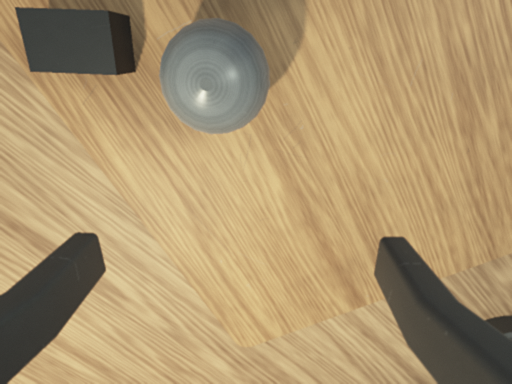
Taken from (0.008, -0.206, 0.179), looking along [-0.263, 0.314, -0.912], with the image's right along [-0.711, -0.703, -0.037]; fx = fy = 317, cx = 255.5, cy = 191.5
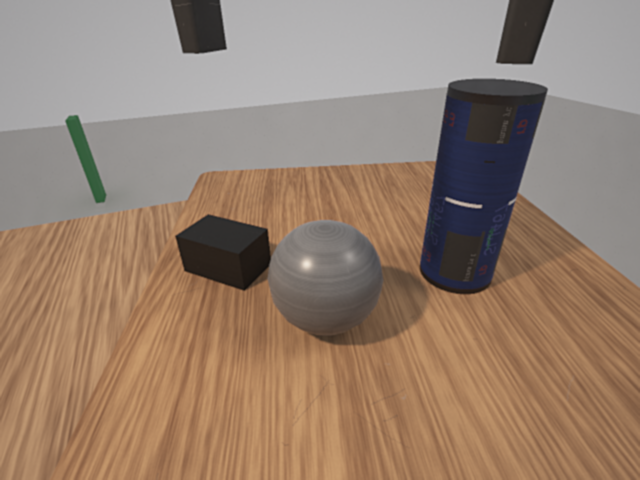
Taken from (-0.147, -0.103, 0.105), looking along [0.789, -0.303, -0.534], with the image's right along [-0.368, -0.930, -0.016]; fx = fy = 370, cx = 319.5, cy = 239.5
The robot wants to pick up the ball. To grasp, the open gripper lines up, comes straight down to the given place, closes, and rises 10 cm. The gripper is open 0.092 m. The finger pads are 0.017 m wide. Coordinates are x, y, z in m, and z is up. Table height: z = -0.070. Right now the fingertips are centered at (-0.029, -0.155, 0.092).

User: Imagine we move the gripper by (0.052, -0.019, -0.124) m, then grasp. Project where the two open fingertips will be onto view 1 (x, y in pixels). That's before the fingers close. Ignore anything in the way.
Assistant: (144, 72) and (289, 72)

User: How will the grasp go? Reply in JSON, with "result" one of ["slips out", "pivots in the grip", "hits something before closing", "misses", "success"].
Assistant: {"result": "success"}

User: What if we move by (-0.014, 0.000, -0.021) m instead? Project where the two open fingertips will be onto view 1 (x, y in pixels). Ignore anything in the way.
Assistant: (156, 244) and (381, 247)

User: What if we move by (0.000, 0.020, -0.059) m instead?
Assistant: (135, 209) and (309, 211)

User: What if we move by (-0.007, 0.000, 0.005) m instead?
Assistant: (112, 275) and (394, 280)

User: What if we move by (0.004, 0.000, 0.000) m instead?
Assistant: (93, 246) and (369, 250)

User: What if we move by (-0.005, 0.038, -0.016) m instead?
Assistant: (81, 288) and (297, 292)

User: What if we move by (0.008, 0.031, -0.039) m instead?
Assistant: (91, 232) and (285, 235)

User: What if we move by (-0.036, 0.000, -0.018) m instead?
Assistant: (195, 280) and (416, 284)
